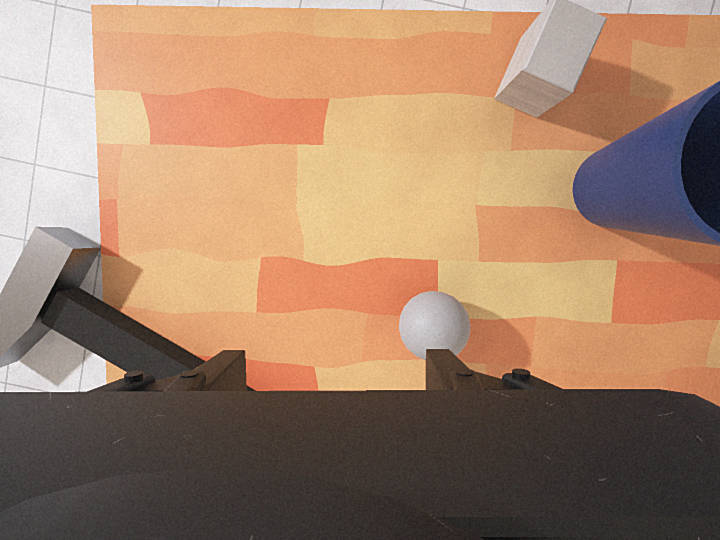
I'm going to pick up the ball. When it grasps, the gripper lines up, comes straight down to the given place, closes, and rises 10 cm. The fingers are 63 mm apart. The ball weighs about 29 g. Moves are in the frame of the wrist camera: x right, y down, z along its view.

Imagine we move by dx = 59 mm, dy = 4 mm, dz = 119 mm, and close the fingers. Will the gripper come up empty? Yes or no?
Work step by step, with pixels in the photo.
Open fingertips: [388, 331] and [483, 331]
Their height above the table: 18 mm
Way in: clear.
The fingers overlap it by 27 mm from their tips.
Width at the pads: 45 mm
Once gripped, the pads press on it head-on.
Weight: about 29 g
Center of mass: [434, 325], 5 mm horizontally from the middle of where it's gripped
The pads can hold that.
Answer: No

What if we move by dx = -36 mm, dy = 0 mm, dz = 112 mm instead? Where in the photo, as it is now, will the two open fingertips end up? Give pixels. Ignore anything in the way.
[241, 327] and [339, 326]

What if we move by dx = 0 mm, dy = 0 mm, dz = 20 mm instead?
[261, 361] and [417, 360]

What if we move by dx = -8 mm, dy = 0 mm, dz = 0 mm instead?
[223, 374] and [402, 373]

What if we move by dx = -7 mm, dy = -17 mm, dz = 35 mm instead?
[253, 314] and [395, 313]
